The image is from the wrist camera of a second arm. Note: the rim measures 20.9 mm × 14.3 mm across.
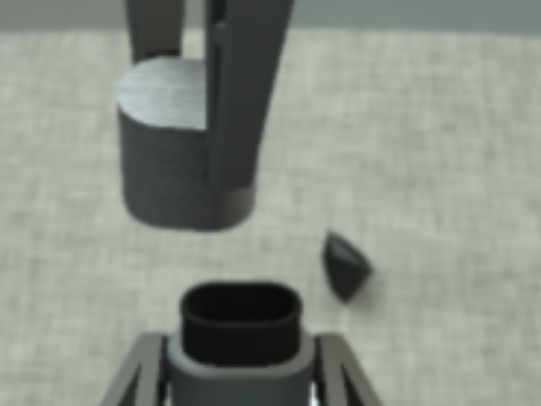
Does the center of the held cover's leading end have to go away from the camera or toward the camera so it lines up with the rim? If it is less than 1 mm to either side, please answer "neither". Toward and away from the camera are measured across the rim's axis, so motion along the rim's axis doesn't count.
toward
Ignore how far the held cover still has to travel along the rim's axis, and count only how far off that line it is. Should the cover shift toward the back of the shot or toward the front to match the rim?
Toward the front
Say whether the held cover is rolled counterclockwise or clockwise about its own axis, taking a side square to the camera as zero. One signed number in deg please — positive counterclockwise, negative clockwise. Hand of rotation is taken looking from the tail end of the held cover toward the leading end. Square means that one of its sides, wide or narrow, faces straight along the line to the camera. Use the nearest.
-6
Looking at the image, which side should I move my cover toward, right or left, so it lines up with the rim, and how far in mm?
Right, 9.1 mm
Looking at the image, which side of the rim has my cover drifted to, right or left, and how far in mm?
Left, 9.1 mm
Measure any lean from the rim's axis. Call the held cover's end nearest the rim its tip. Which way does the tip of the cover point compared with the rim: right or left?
Left
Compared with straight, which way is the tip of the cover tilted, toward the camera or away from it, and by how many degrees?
Away from the camera, 19°
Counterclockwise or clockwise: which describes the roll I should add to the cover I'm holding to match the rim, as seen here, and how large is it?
Counterclockwise, 4°.
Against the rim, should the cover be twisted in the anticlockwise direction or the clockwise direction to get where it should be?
anticlockwise
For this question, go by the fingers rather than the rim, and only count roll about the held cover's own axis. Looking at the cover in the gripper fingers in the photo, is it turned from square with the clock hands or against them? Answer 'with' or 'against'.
with
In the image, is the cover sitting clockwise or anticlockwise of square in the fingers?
clockwise
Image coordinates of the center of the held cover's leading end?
(189, 195)
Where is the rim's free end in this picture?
(241, 302)
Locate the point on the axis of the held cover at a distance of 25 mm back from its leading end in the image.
(190, 96)
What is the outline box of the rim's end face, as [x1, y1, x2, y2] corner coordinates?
[180, 280, 302, 325]
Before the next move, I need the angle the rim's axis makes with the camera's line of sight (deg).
58°
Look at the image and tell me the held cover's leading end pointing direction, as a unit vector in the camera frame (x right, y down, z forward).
[-0.04, 0.62, 0.79]
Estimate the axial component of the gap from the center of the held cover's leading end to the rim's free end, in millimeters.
4.8 mm
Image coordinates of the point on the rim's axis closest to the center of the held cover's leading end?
(241, 278)
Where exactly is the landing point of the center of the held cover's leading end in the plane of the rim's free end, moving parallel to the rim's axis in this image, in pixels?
(190, 217)
